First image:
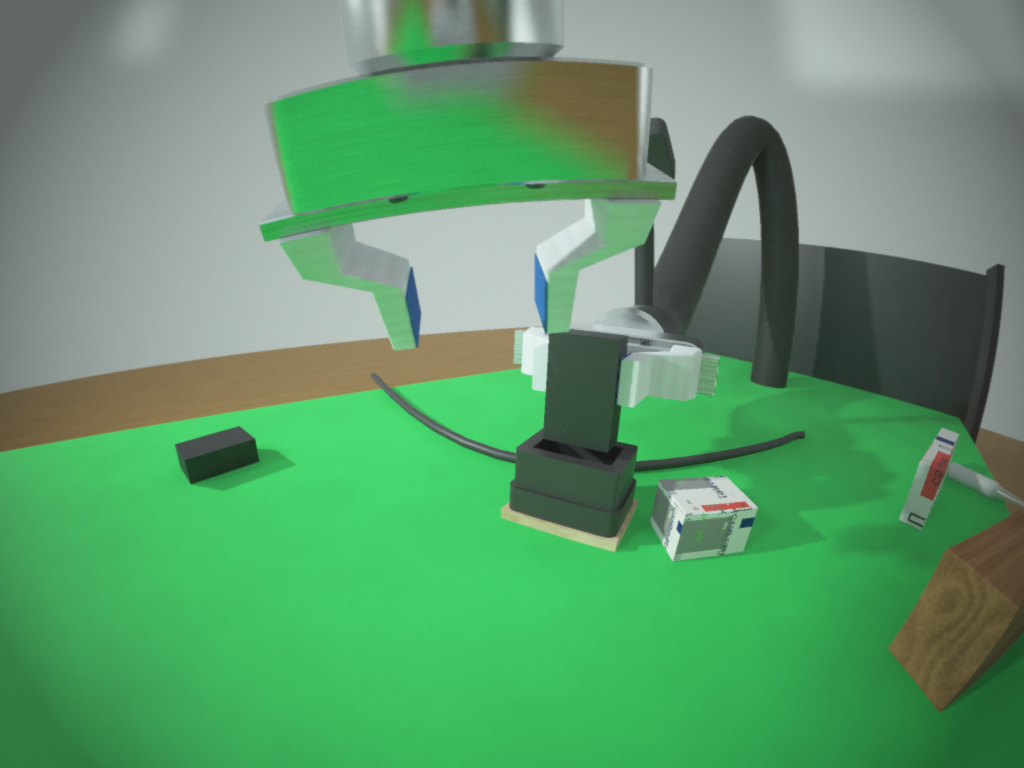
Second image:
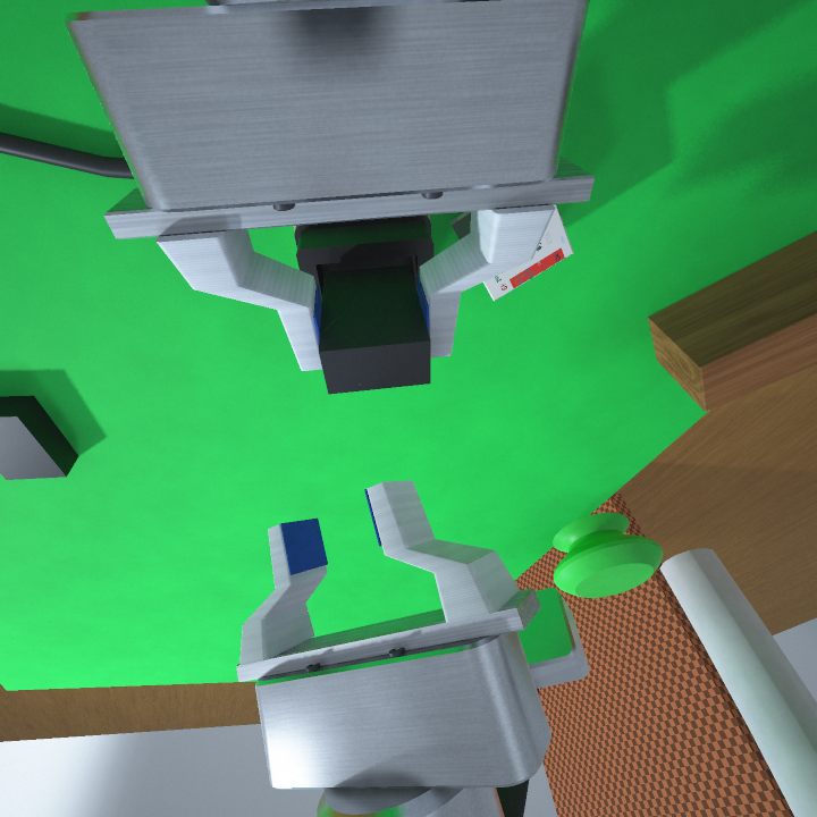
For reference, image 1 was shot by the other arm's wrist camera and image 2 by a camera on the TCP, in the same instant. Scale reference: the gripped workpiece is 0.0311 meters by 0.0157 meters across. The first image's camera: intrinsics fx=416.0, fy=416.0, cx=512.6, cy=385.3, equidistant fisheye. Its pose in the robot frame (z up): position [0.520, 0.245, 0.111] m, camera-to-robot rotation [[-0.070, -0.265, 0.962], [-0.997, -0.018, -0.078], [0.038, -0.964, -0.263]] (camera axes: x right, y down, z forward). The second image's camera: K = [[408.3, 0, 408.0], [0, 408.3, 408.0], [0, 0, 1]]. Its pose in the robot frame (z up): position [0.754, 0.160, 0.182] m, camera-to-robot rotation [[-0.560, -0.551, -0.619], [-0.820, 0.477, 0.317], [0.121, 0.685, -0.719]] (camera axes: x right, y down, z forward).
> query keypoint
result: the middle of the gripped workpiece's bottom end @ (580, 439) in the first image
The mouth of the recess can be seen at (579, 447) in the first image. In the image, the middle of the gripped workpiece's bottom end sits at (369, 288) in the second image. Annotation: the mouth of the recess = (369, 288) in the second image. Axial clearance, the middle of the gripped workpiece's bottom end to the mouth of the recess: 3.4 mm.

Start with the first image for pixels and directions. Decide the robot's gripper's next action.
It's lined up and straight, so guide it straight in.
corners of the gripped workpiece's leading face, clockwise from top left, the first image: (542, 438), (555, 428), (617, 440), (608, 452)
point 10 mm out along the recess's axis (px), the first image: (581, 427)
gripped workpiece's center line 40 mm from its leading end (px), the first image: (587, 353)
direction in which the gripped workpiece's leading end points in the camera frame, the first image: [-0.03, 0.96, 0.26]
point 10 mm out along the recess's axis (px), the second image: (371, 300)
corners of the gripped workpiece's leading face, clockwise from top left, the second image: (324, 272), (409, 264), (411, 303), (331, 310)
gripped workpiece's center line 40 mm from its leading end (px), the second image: (375, 350)
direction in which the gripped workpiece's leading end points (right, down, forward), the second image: [-0.12, -0.69, 0.72]
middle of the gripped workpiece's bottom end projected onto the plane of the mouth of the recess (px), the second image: (368, 284)
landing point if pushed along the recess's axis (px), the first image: (579, 446)
